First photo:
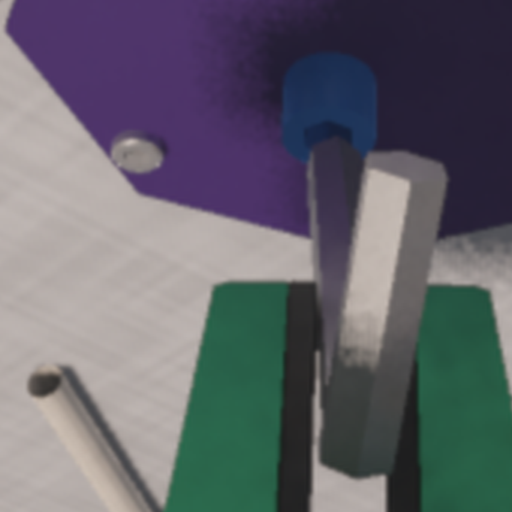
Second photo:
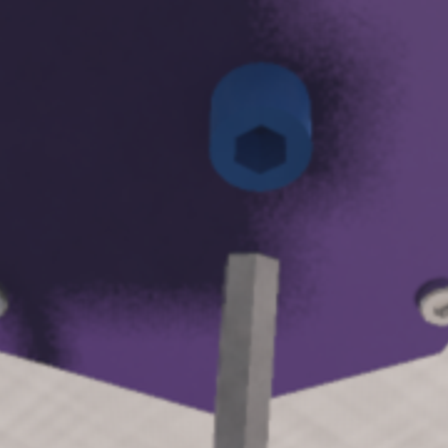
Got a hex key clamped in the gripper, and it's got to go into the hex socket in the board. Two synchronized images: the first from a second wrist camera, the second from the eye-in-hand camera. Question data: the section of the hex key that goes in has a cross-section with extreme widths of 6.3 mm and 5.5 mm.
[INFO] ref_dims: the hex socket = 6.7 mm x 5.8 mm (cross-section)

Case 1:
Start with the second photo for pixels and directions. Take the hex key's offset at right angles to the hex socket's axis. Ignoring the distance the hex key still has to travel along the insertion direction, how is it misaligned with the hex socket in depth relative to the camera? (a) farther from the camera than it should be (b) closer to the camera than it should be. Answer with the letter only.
a
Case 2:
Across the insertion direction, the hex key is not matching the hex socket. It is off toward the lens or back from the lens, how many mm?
Back from the lens, 7.6 mm.
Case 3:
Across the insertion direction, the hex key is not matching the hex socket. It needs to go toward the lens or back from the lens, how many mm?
Toward the lens, 7.6 mm.
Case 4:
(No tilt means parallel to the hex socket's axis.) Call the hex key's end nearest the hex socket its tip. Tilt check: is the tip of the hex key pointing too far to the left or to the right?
right
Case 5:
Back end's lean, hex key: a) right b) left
b
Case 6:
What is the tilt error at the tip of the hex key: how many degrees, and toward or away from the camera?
31.9° toward the camera
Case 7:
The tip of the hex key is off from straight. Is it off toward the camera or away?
toward
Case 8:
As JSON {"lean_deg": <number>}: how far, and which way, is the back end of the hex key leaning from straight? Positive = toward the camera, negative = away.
{"lean_deg": -31.9}
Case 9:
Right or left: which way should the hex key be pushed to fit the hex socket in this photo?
It should be pushed to the right.
